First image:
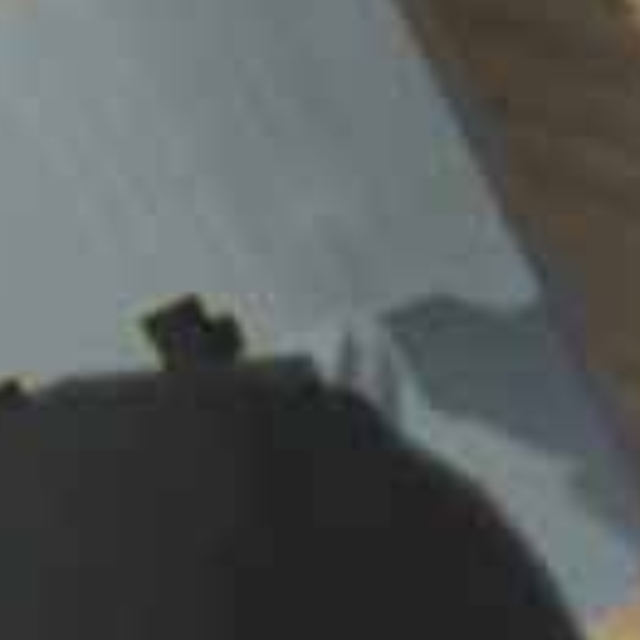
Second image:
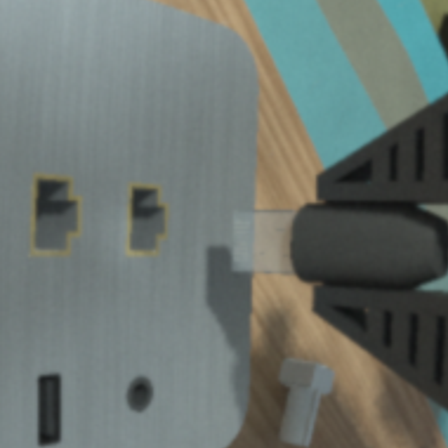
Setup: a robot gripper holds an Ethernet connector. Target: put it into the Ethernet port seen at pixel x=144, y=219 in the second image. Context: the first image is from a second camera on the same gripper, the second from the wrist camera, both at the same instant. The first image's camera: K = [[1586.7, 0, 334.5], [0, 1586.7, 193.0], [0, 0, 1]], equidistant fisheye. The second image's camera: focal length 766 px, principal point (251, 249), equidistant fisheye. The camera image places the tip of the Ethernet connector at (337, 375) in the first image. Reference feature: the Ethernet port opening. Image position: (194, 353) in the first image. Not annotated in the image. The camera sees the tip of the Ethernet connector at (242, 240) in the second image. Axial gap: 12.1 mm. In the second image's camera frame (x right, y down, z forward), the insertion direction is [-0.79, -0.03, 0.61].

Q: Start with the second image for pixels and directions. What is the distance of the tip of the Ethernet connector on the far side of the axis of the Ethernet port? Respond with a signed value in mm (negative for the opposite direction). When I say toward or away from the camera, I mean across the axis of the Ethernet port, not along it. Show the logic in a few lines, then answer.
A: The second image: tip at (242, 240), Ethernet port at (144, 219)
The first image: tip at (337, 375), Ethernet port at (194, 353)
Let g be the gap along the axis, d the offset away from the second image's camera, and s the offset downward in the second image
s ≈ 3.6 mm
In the second image it looks 19.2 mm out along the axis: 0.7 g + 0.71 d - 0.01 s = 19.2
In the first image it looks -1.0 mm out along the axis: 0.46 g - 0.59 d + 0.66 s = -1.0
Solving: g = 12.1 mm, d = 15.2 mm
Answer: +15.2
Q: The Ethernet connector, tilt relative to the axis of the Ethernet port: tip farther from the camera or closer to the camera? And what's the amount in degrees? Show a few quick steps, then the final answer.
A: If it were straight, the Ethernet connector would be seen about 52° from end-on
It's seen about 52° from end-on
Its tail end leans 52 - 52 = 0°
Answer: 0°
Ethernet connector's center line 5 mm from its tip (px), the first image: (336, 400)
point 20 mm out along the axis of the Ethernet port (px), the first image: (172, 450)
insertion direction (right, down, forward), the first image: [0.02, -0.36, 0.93]
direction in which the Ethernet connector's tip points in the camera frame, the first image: [0.02, -0.36, 0.93]
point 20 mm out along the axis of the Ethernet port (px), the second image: (225, 220)
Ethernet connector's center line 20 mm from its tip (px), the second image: (330, 243)
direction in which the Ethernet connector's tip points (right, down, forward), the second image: [-0.79, -0.03, 0.61]
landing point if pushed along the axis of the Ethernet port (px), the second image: (196, 239)
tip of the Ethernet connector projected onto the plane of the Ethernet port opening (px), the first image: (340, 321)
